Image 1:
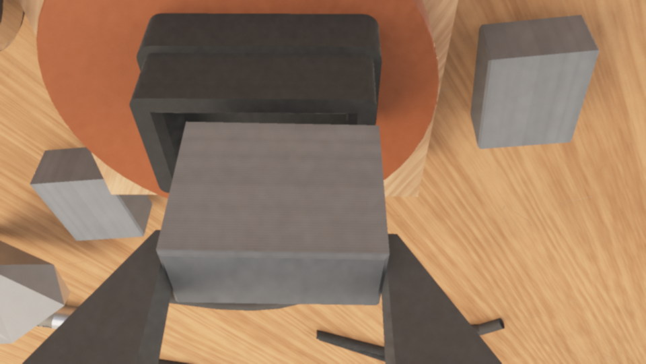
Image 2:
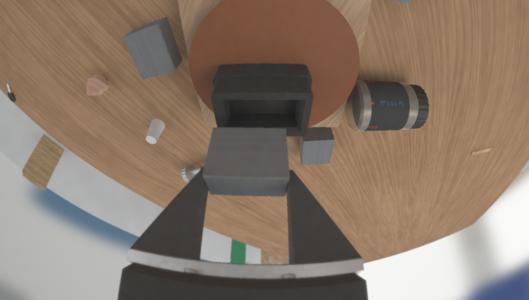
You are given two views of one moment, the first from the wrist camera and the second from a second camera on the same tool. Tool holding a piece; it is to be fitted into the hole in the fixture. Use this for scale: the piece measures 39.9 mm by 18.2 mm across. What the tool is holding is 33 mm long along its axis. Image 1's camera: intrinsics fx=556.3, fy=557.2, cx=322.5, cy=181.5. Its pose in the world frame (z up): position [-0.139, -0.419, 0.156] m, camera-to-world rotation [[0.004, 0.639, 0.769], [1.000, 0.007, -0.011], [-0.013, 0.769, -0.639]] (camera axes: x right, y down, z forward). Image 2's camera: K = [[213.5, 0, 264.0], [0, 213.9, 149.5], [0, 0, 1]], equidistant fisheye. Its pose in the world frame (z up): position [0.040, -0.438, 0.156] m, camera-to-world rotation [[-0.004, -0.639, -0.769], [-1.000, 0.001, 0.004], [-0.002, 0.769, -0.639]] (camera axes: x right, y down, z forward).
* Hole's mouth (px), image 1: [258, 151]
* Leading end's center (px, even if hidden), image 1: [284, 150]
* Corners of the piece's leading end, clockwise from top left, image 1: [191, 121], [374, 125], [368, 176], [202, 173]
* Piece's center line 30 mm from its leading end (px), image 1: [276, 269]
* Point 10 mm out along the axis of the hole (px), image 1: [255, 182]
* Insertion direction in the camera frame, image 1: [0.01, -0.77, 0.64]
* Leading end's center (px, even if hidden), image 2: [249, 138]
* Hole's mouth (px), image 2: [262, 116]
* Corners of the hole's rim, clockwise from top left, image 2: [222, 102], [301, 102], [297, 129], [227, 129]
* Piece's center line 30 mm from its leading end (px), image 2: [246, 183]
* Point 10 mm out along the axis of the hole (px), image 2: [262, 128]
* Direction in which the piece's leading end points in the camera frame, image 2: [0.01, -0.77, 0.64]
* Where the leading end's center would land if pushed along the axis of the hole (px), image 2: [250, 127]
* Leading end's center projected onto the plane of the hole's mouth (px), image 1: [286, 124]
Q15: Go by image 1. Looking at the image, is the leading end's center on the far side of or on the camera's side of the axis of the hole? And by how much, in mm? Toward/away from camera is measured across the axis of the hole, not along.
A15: Camera's side, 10.1 mm
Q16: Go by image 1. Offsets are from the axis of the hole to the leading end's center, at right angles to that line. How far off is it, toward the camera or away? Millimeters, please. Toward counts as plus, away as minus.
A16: +10.1 mm
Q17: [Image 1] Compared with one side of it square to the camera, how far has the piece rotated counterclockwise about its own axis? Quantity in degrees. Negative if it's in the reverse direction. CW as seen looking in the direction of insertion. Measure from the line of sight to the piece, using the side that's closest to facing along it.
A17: 5
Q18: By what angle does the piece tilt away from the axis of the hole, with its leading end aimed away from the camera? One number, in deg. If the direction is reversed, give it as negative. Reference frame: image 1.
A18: 0
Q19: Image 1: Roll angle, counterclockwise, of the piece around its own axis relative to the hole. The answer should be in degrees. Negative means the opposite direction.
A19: -1
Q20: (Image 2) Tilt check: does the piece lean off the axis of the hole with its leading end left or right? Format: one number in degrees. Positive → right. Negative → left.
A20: 0
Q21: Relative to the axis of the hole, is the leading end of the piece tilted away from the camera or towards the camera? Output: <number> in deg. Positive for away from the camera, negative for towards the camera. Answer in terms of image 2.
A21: 0
